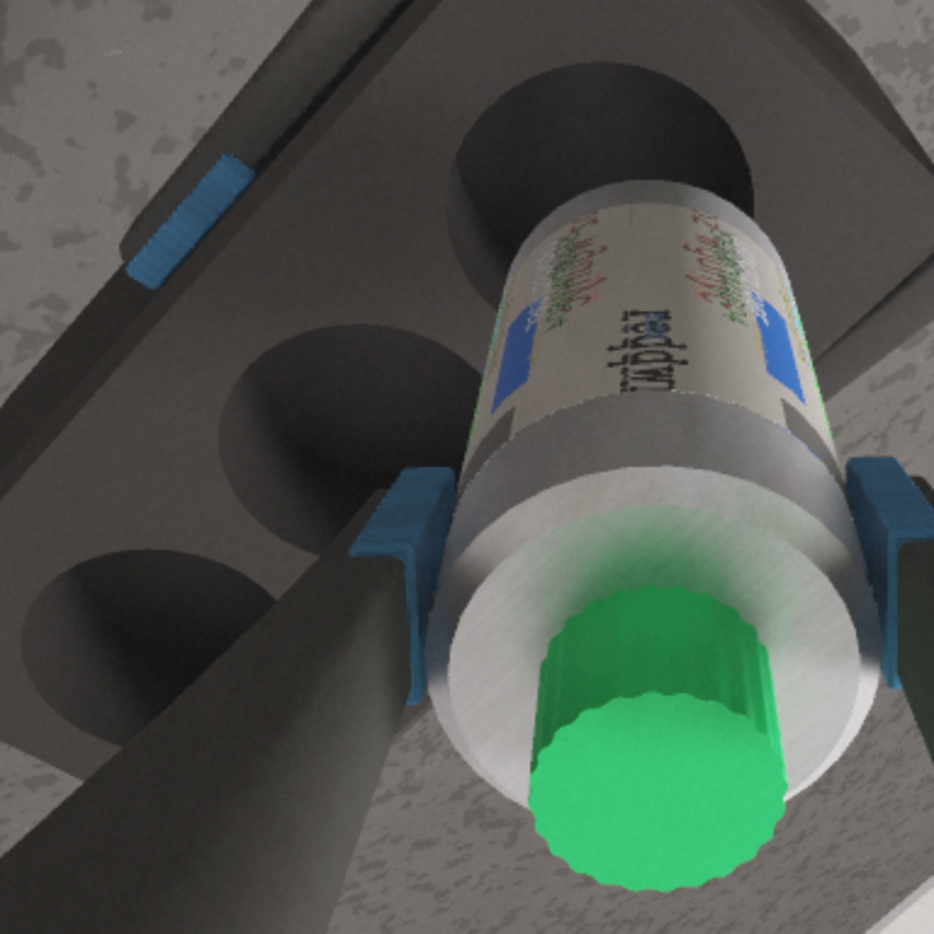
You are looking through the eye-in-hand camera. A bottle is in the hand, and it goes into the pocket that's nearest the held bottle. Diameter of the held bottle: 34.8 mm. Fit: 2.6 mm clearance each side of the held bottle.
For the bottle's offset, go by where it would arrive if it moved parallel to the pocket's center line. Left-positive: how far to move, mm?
4 mm

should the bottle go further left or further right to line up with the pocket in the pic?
further left

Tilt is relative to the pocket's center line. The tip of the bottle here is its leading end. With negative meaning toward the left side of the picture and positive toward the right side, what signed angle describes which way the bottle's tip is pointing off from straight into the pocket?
+3°

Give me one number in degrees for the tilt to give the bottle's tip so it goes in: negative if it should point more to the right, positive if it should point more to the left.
+3°

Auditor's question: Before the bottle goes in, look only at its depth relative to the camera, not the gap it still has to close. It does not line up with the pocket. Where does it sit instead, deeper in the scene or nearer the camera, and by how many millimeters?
Deeper in the scene, 6 mm

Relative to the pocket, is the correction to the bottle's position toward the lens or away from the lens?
Toward the lens

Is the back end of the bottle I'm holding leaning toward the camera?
Yes.
